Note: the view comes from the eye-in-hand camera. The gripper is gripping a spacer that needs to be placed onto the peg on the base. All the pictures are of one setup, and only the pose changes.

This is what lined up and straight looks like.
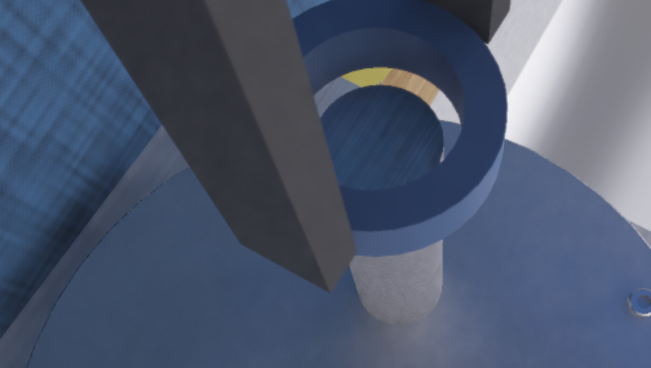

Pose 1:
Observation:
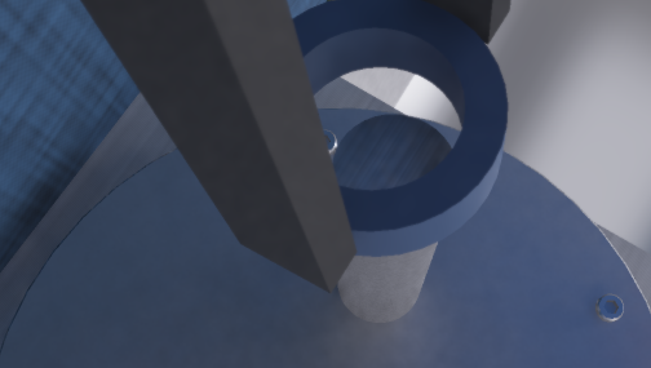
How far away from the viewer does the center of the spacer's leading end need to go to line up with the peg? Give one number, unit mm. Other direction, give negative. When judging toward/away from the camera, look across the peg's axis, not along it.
-2.2

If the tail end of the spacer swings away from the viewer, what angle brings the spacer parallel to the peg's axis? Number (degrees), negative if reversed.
-3

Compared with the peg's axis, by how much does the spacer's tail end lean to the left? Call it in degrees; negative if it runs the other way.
7
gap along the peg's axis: 3.2 mm

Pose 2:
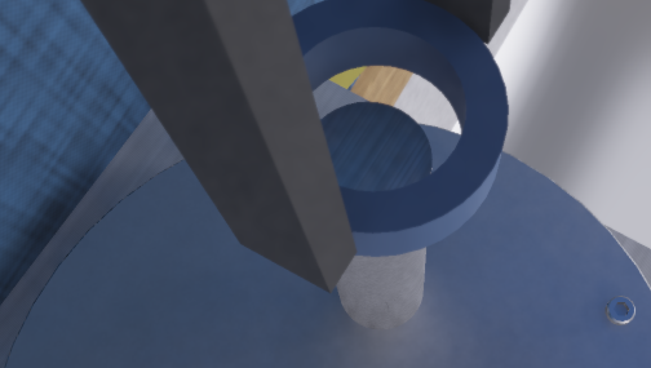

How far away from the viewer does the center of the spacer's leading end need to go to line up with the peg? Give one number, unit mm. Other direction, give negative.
-1.7

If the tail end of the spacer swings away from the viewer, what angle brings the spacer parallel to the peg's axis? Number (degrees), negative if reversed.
0

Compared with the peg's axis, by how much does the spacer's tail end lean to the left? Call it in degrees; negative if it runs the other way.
0
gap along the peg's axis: 1.3 mm

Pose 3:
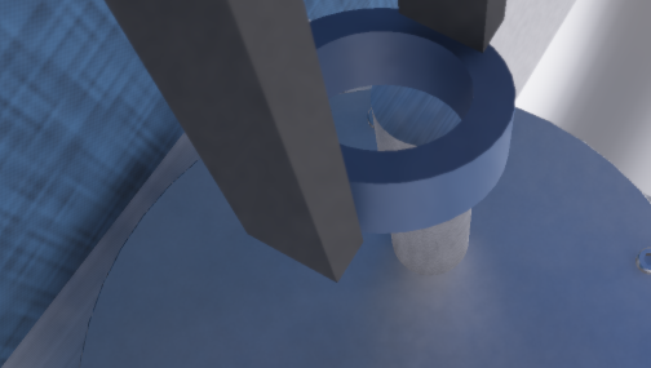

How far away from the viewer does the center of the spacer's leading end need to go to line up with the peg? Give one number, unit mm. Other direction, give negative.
12.6

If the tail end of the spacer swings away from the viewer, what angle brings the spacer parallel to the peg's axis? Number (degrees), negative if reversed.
-18

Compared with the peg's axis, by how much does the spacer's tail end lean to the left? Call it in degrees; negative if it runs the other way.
-4
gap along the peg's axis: 12.0 mm

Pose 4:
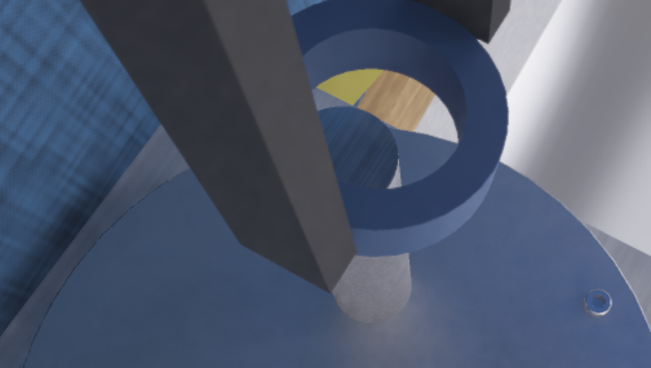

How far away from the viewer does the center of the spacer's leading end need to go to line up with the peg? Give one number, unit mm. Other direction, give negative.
4.3

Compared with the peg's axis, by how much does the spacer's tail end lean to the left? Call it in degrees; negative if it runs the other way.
-6
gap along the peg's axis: 10.3 mm

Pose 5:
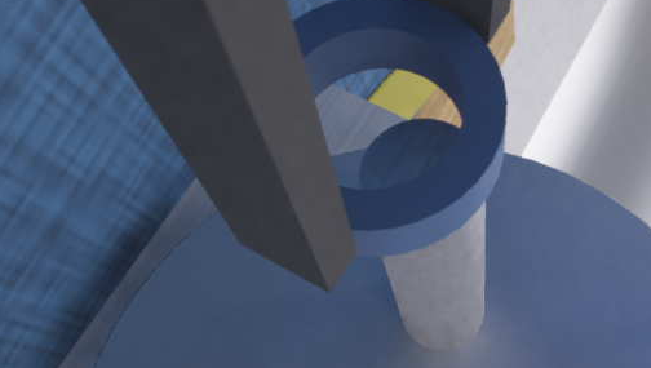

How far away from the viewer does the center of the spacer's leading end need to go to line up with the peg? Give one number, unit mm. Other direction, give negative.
-3.0

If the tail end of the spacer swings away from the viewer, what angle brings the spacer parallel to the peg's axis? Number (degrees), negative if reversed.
1

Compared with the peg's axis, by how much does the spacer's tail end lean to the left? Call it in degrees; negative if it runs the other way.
0
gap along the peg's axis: 4.0 mm

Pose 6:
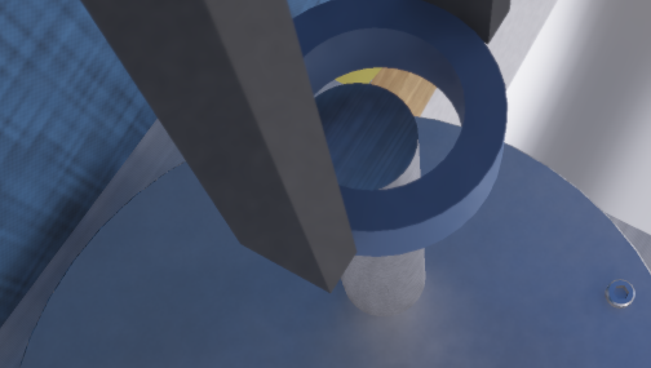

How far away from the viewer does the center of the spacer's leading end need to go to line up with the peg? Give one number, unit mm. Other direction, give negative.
3.0

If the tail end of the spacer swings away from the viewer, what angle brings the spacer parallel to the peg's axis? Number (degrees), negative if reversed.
0

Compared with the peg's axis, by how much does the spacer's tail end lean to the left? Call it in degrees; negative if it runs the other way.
0
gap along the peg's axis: 3.6 mm

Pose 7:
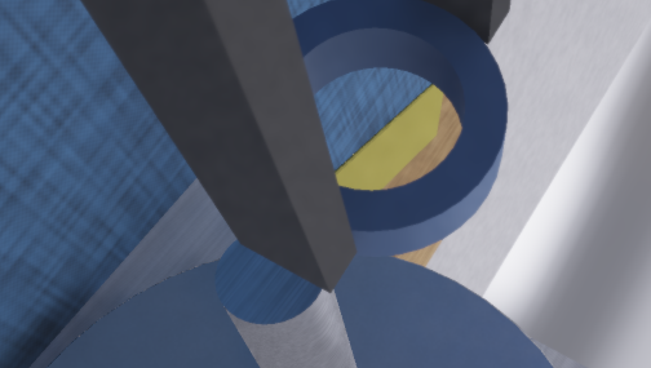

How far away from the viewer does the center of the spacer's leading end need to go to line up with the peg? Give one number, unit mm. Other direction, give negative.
-1.1

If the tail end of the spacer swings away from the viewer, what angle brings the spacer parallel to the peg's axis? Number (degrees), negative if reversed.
9

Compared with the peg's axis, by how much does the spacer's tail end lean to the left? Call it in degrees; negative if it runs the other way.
2
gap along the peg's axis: 21.0 mm
